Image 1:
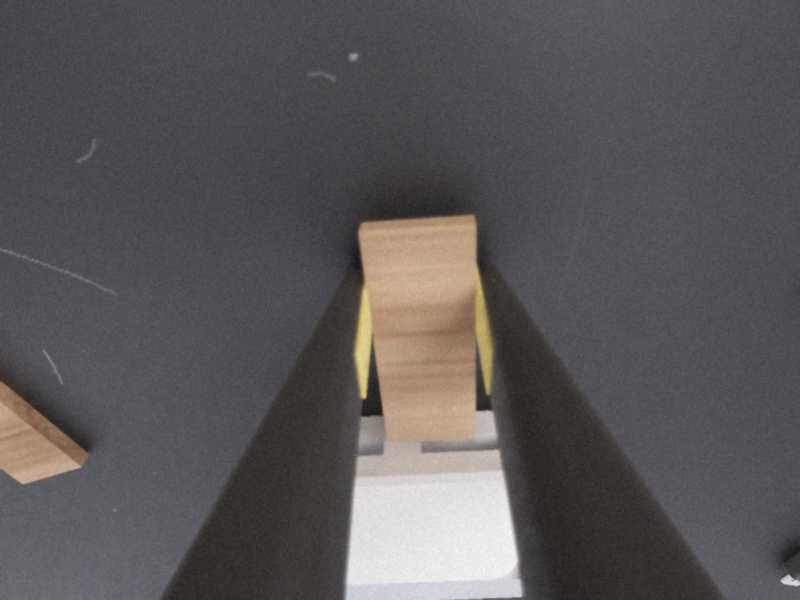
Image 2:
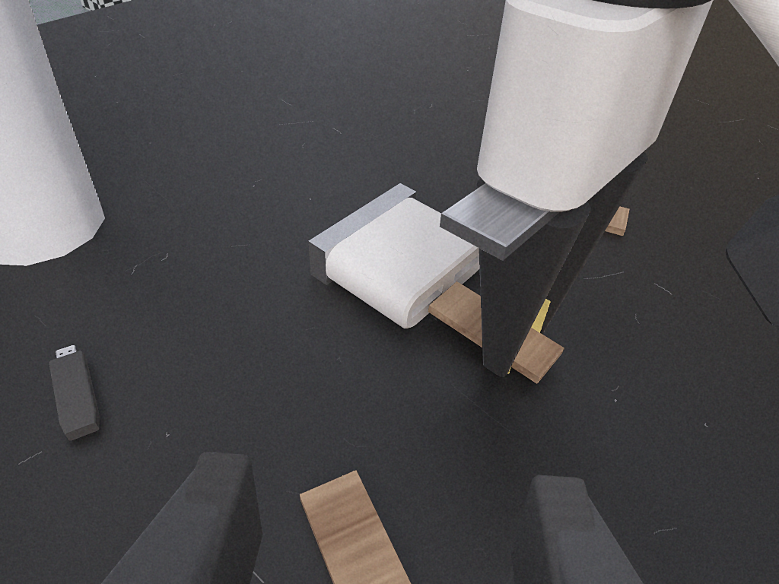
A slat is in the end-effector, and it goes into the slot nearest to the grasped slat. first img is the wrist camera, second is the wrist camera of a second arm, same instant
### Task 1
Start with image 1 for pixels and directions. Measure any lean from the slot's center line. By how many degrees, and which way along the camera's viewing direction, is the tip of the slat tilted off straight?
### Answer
2° toward the camera

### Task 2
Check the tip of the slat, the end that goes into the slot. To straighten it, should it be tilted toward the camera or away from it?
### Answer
Away from it

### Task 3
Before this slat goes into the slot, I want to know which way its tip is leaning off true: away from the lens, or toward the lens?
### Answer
Toward the lens

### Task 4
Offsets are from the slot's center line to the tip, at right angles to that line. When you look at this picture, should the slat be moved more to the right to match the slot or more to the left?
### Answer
right

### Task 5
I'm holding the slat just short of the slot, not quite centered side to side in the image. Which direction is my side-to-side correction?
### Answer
Rightward.

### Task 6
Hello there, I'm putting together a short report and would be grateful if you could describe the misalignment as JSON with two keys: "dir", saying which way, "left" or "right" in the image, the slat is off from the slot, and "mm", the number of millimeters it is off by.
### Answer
{"dir": "left", "mm": 9}

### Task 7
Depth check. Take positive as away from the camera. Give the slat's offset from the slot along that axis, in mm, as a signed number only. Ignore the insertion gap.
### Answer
+1
